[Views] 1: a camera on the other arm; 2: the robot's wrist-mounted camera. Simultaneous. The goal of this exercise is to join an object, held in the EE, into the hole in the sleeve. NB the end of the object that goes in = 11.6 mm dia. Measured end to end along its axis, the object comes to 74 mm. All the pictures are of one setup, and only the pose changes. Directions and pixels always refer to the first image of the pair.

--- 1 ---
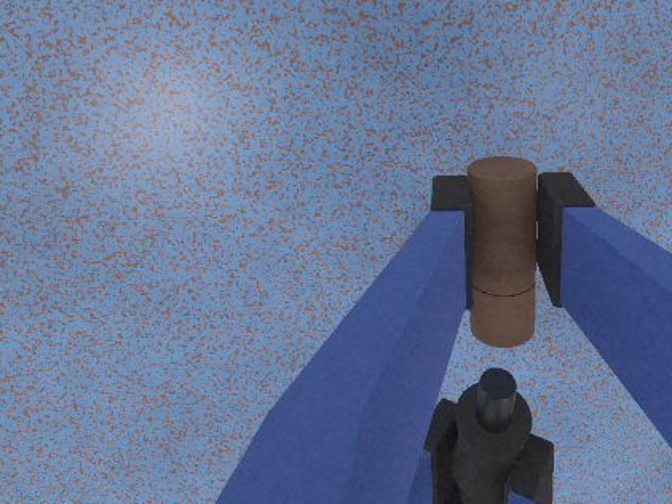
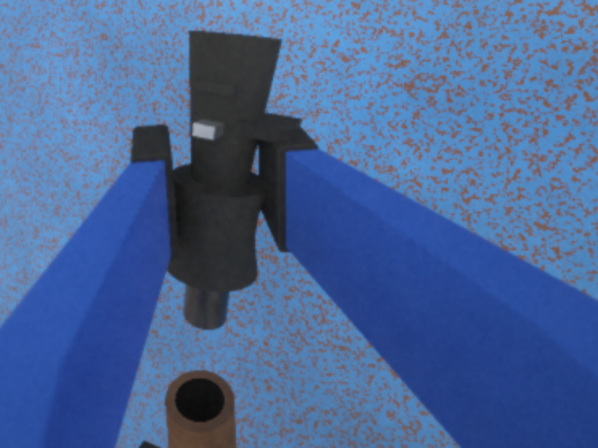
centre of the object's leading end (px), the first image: (498, 382)
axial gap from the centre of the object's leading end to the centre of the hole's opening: 23 mm

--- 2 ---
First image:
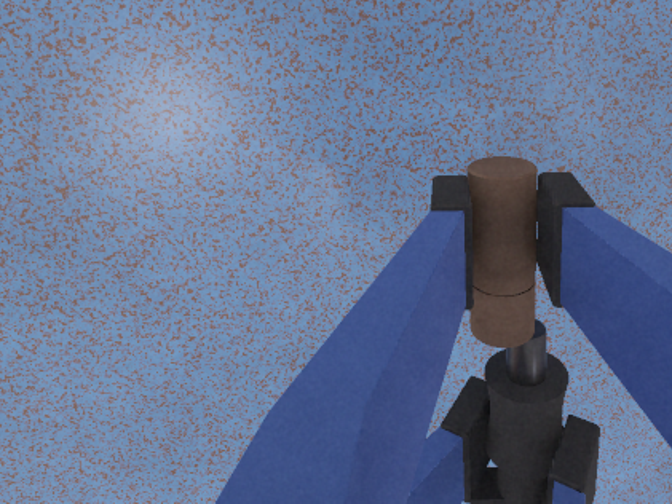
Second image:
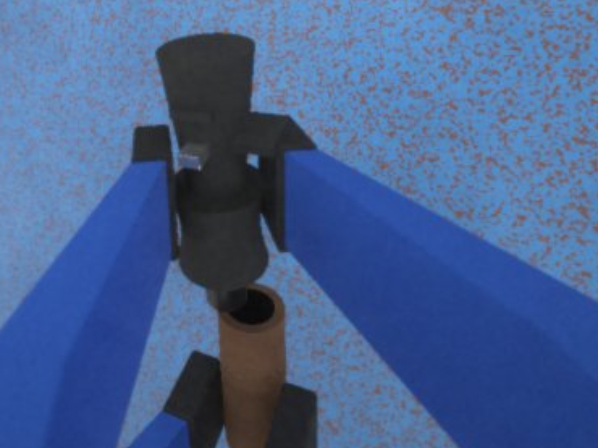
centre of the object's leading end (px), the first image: (526, 327)
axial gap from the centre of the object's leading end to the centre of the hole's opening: 1 mm
